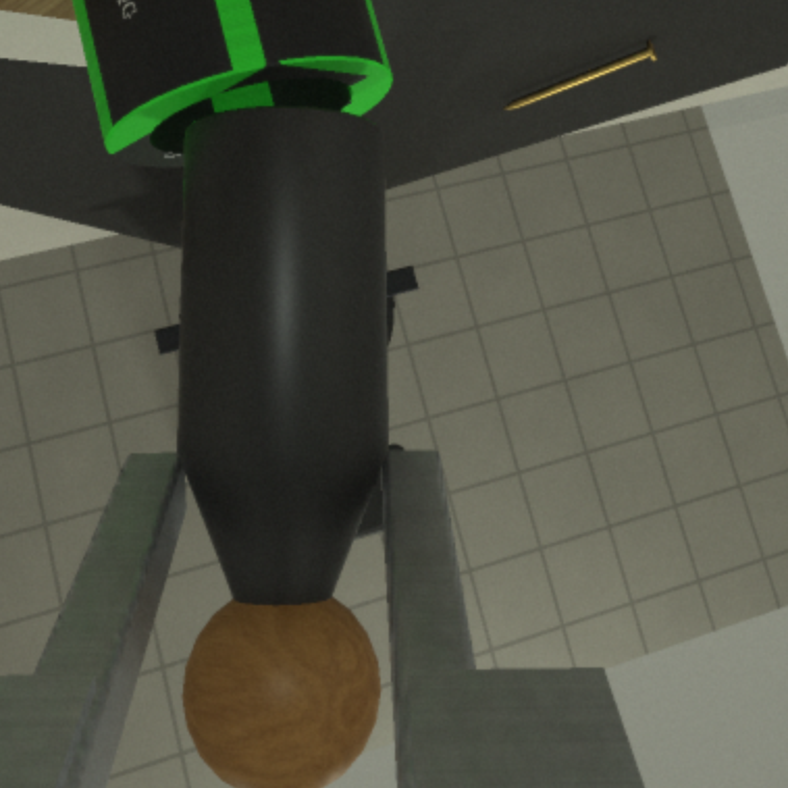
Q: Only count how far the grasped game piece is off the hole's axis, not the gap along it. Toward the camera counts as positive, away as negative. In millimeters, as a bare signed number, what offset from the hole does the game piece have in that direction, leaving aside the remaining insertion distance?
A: 5.0

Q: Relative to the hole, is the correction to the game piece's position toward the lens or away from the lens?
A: Away from the lens

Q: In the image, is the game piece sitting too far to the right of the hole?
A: Yes

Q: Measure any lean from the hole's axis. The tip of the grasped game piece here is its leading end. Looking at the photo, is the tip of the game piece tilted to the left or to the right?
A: To the right.

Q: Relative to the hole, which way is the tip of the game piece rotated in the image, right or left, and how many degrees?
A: Right, 14 degrees

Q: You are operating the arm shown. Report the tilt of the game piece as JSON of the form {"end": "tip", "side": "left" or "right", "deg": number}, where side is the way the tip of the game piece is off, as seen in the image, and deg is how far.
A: {"end": "tip", "side": "right", "deg": 14}
